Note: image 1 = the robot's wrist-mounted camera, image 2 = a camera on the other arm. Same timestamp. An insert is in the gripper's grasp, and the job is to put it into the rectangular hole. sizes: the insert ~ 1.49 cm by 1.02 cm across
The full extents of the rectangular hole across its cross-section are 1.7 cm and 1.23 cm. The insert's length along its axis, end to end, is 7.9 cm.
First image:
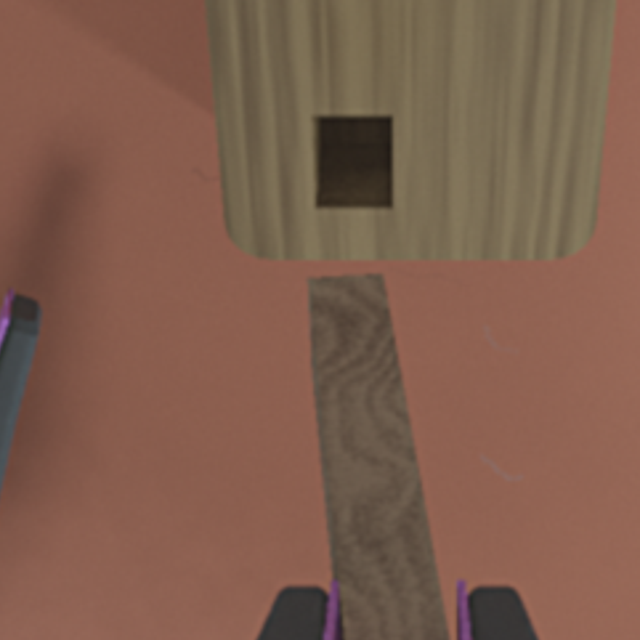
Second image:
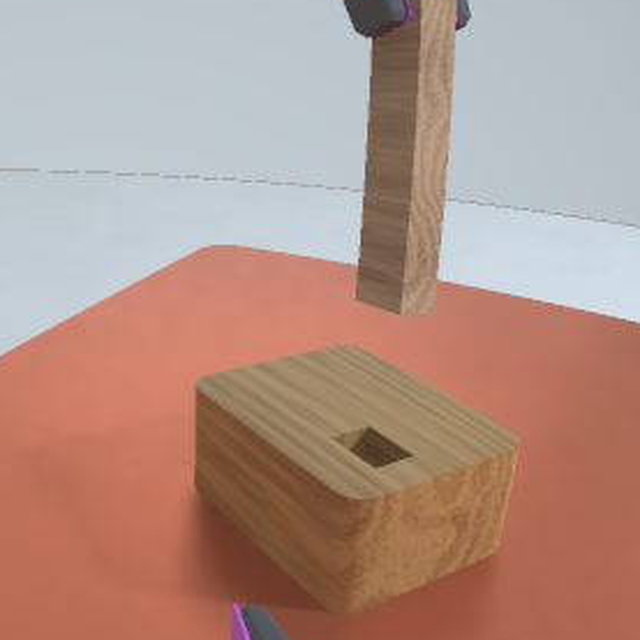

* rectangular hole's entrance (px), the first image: [353, 162]
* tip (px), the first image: [346, 322]
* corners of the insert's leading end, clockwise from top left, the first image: [307, 277], [383, 273], [384, 364], [311, 369]
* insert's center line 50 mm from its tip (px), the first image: [380, 568]
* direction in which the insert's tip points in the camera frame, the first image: [-0.11, -0.53, 0.84]
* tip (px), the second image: [394, 306]
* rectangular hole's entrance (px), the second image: [372, 446]
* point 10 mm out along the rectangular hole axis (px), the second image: [376, 409]
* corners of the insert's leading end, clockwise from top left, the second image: [355, 300], [388, 298], [433, 312], [400, 315]
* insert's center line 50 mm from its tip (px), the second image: [411, 78]
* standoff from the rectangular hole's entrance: 36.2 mm
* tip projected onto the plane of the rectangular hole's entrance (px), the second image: [378, 450]
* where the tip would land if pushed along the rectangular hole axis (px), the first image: [354, 176]
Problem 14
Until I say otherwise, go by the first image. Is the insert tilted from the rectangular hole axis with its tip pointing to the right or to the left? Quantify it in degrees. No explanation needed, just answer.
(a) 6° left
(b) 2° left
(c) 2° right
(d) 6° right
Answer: a
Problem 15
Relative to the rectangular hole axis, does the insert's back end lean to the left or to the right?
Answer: right
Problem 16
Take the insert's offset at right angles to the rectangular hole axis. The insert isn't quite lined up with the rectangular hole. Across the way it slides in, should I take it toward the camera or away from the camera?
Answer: toward
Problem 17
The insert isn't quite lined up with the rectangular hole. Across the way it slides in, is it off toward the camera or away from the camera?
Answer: away
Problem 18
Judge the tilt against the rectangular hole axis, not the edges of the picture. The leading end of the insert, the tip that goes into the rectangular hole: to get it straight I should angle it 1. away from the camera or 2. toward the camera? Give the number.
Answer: 2
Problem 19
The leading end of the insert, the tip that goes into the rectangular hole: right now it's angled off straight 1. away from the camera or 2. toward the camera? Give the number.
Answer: 1
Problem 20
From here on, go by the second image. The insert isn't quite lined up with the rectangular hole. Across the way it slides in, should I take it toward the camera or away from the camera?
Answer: away
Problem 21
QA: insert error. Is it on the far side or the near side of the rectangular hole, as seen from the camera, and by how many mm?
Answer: Near side, 1.7 mm
